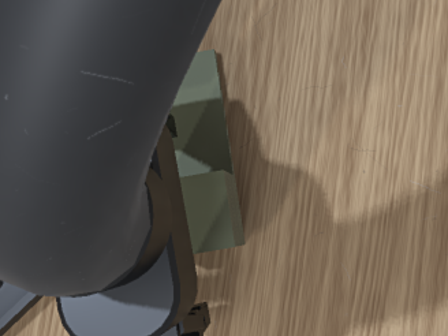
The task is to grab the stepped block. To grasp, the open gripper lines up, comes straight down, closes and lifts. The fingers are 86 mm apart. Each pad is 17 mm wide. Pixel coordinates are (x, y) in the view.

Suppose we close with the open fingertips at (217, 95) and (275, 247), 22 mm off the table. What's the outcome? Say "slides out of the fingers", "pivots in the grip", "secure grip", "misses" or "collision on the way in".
slides out of the fingers
